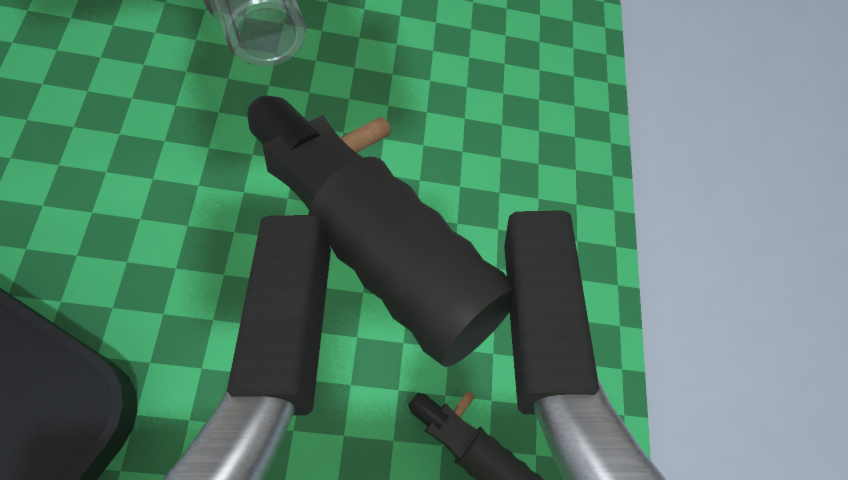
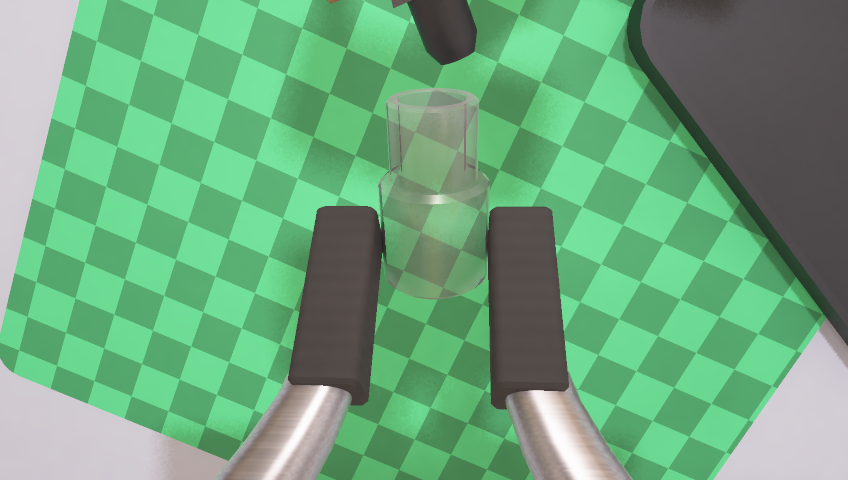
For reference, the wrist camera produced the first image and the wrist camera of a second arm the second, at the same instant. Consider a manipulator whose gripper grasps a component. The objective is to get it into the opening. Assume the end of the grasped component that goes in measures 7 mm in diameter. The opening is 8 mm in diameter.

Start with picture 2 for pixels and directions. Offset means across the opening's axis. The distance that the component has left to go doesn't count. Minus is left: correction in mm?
-3 mm
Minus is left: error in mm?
3 mm
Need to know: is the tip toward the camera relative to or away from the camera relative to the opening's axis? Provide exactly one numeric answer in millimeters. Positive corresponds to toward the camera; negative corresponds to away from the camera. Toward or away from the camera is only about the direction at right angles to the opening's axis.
-10
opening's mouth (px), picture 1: [267, 35]
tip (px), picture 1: [261, 109]
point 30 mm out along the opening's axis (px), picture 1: [326, 203]
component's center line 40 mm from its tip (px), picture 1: [443, 291]
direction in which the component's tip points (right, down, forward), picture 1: [-0.66, -0.64, 0.39]
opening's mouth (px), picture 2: [431, 97]
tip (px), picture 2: [457, 57]
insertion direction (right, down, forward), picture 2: [0.03, 0.89, 0.46]
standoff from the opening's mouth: 3 mm
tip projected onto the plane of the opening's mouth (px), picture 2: [457, 79]
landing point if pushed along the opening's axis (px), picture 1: [257, 97]
